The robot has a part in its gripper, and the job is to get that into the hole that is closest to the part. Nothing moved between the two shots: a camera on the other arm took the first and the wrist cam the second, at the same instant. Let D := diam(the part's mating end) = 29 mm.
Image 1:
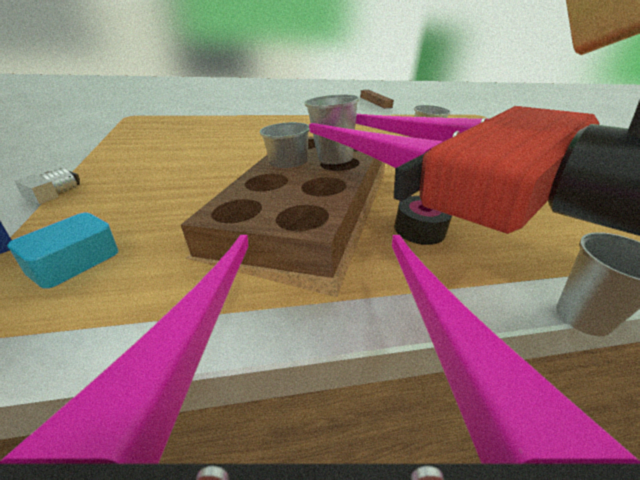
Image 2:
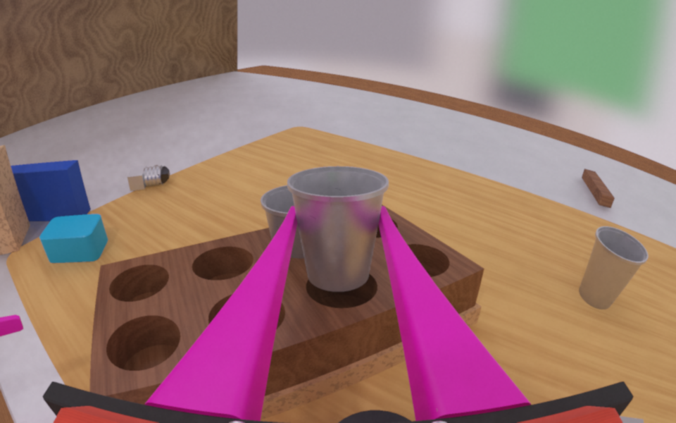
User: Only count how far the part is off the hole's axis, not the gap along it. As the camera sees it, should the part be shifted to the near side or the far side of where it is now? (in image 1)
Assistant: the near side
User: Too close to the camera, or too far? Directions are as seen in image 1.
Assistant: Too far.
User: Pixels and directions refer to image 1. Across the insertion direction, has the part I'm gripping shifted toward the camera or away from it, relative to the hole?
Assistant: It has shifted away from the camera.
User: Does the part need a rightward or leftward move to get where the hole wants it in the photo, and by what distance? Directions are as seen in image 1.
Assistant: Rightward, 3 mm
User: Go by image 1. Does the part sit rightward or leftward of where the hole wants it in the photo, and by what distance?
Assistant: Leftward, 3 mm
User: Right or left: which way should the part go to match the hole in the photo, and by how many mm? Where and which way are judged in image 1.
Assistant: Right, 3 mm
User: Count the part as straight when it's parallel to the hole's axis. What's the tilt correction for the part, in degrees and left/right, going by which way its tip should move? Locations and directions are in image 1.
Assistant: 1.6° left
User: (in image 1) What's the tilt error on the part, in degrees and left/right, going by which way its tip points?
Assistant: 1.6° right
